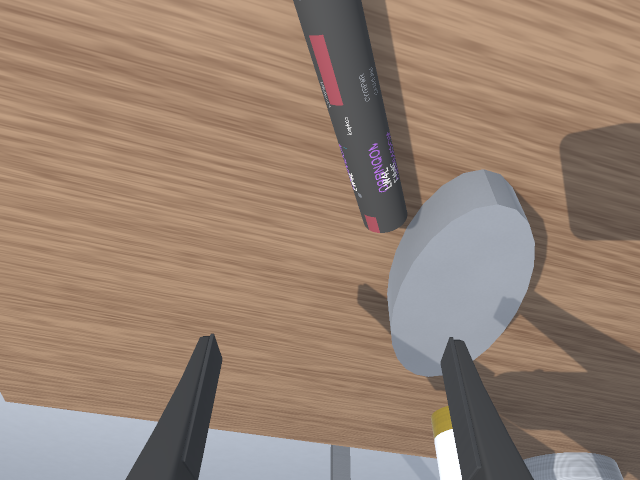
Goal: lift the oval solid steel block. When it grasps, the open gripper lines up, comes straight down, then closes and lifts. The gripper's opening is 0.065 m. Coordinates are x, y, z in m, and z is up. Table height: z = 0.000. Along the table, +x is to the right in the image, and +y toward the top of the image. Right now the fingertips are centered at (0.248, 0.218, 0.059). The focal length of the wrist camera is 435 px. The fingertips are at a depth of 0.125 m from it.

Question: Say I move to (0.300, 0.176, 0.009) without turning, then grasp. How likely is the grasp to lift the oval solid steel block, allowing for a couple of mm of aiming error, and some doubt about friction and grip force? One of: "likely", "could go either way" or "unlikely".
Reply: likely

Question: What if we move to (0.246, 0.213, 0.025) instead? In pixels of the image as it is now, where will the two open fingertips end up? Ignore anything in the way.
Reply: (235, 270) and (420, 272)

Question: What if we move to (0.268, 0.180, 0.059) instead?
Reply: (293, 405) and (479, 408)
